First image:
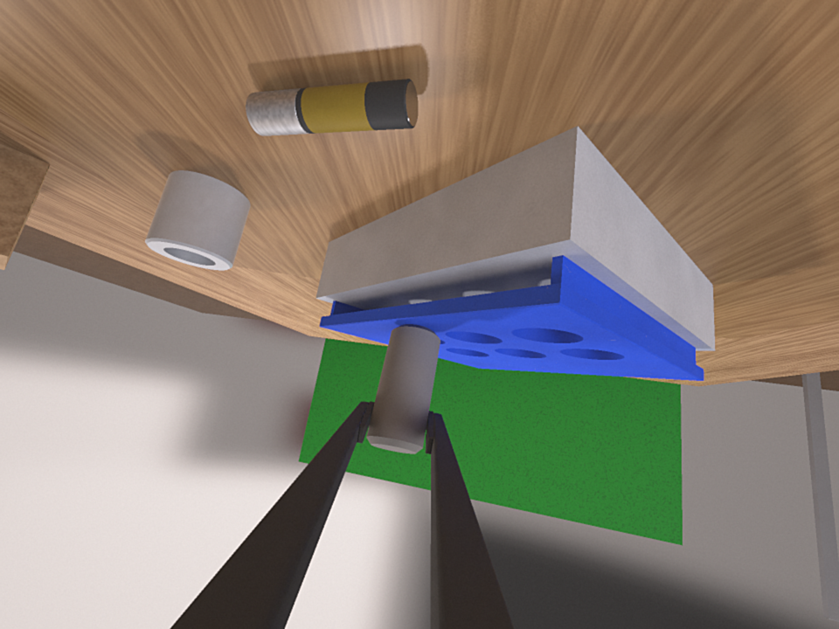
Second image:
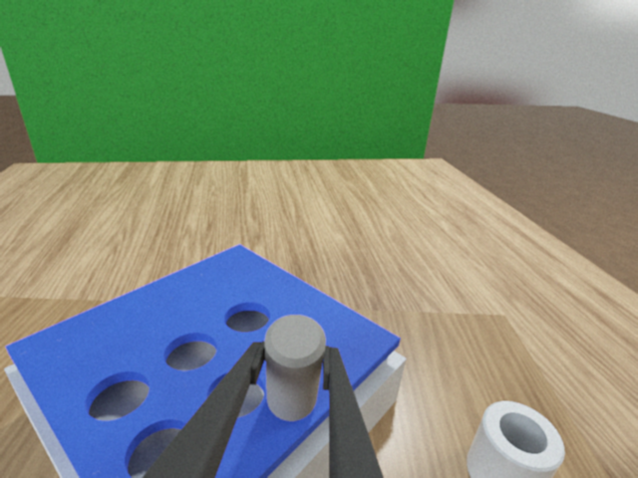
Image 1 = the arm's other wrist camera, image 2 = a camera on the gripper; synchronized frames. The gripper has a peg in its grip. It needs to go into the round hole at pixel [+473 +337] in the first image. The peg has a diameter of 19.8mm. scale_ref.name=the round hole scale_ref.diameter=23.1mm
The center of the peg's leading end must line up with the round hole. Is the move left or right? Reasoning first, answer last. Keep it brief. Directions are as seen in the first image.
Tip at [416, 332], round hole at [473, 337]
Gap along the axis ≈ 2.0 mm
Pushed straight in, it lands at [417, 328]
Its miss has a component of 56.8 px left
Scale that way ≈ 2.5 px/mm
Offset = 56.8 / 2.5 = 22.7 mm
Answer: Right

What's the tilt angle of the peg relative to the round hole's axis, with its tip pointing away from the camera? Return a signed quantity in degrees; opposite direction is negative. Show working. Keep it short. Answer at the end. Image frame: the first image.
If it were straight, the peg would be seen about 80° from end-on
It's seen about 67° from end-on
Its rear end leans 80 - 67 = 13° towards the camera, so its tip points away from the camera
Answer: 13

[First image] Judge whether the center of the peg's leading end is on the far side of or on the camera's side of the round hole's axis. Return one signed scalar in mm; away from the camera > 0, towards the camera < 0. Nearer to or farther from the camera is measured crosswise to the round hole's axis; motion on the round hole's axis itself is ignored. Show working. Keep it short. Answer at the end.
The first image: tip at [416, 332], round hole at [473, 337]
The second image: tip at [291, 397], round hole at [236, 392]
Let g be the gap along the axis, d the offset away from the first image's camera, and s the offset to the right in the first image
s ≈ -22.7 mm
In the first image it looks 1.0 mm out along the axis: 0.98 g + 0.17 d + 0.01 s = 1.0
In the second image it looks -5.3 mm out along the axis: 0.63 g + 0.76 d + 0.17 s = -5.3
Solving: g = 1.8 mm, d = -3.4 mm
Answer: -3.4
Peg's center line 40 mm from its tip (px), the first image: [395, 437]
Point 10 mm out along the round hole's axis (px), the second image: [234, 375]
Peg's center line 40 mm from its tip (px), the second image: [295, 342]
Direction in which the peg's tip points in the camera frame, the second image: [-0.08, 0.73, 0.68]
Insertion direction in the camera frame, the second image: [-0.05, 0.87, 0.49]
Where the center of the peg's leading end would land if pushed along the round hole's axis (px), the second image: [291, 400]

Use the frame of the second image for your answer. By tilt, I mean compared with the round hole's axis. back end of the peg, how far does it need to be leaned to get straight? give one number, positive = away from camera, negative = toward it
+13°

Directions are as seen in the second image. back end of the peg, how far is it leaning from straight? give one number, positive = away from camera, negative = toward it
-13°
